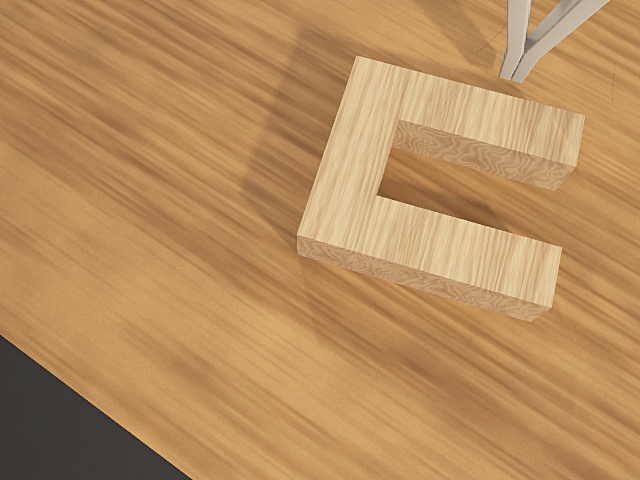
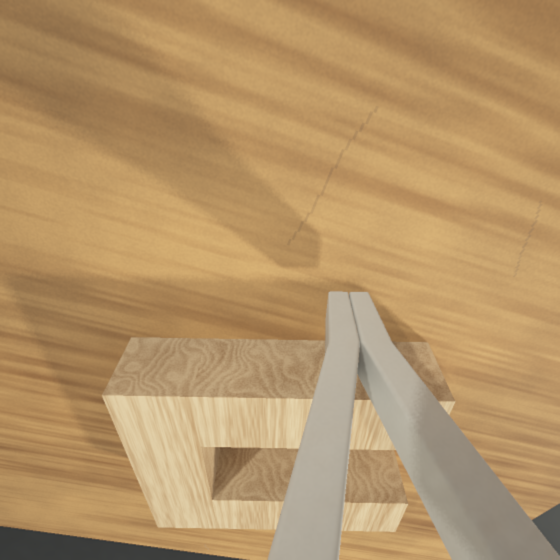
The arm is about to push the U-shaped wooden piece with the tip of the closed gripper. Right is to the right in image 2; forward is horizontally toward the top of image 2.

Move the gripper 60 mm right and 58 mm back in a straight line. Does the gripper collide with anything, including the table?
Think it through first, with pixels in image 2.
Path of the gripper's tip: (346, 307) to (482, 423)
Height above the table: 12 mm to 12 mm
After 28 mm, a finger hits the U-shaped wooden piece at (403, 400).
Answer: Yes
